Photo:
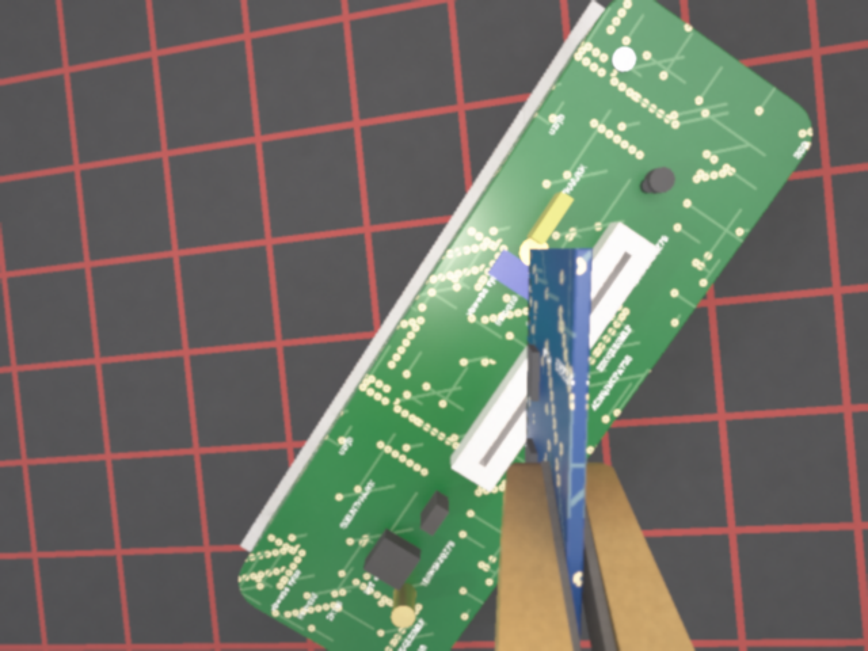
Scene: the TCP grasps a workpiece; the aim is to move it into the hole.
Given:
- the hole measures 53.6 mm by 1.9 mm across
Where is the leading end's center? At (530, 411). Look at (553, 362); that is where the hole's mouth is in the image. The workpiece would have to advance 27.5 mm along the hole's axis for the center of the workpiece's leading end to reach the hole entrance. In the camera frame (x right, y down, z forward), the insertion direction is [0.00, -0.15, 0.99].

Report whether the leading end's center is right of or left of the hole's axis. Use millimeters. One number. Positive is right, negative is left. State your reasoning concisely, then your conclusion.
Leading end at (530, 411), hole at (553, 362)
Gap along the axis ≈ 27.5 mm
Pushed straight in, it lands at (509, 374)
Its miss has a component of 43.2 px left
Scale that way ≈ 4.83 px/mm
Offset = 43.2 / 4.83 = 8.9 mm
So: -8.9
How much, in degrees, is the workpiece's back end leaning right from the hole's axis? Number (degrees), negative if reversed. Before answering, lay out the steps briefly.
Leading end at (530, 411)
30 mm back along its center line: (558, 479)
If it were straight, that would be at (570, 485)
The difference has a component of 12.7 px left
At about 8.61 px/mm, that's 12.7 / 8.61 = 1.5 mm
Its back end leans asin(1.5 / 30) = 3° that way, so its leading end points right
So: -3
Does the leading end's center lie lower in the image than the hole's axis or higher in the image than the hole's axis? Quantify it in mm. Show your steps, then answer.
Leading end at (530, 411), hole at (553, 362)
Gap along the axis ≈ 27.5 mm
Pushed straight in, it lands at (509, 374)
Its miss has a component of 12.2 px down in the image
Scale that way ≈ 4.73 px/mm
Offset = 12.2 / 4.73 = 2.6 mm
So: 2.6 mm lower
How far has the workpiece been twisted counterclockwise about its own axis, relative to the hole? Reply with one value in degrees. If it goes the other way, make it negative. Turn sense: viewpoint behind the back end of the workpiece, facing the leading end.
33
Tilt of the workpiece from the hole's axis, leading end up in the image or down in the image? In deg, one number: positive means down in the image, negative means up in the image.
1
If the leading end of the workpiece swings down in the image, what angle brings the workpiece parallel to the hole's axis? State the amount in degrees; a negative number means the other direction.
-1
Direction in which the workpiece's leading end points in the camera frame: [0.05, -0.12, 0.99]
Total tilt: 3°
